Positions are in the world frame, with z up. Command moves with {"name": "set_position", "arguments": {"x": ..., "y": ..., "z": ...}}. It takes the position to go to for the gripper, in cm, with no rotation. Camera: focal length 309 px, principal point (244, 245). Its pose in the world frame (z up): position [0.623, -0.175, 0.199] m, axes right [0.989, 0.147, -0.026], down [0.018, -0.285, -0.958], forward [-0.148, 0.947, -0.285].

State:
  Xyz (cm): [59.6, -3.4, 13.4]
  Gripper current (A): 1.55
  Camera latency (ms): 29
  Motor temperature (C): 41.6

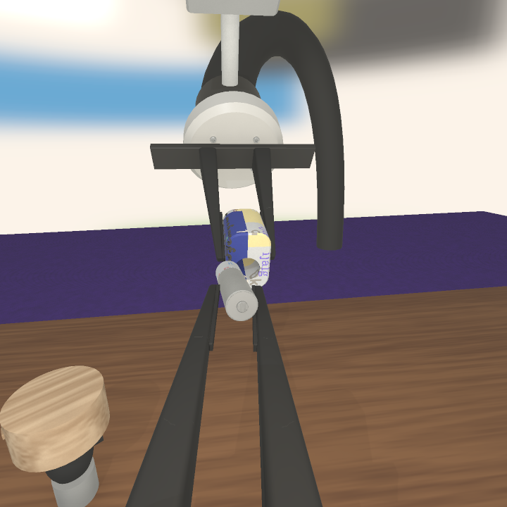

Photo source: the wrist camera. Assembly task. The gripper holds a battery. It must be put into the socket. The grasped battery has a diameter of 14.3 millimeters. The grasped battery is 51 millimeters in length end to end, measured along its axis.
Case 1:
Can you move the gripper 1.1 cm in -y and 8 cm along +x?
{"name": "set_position", "arguments": {"x": 67.6, "y": -4.5, "z": 13.4}}
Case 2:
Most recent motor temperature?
41.6 C
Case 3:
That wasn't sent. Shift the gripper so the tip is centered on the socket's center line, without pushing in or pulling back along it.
{"name": "set_position", "arguments": {"x": 60.7, "y": -3.1, "z": 13.4}}
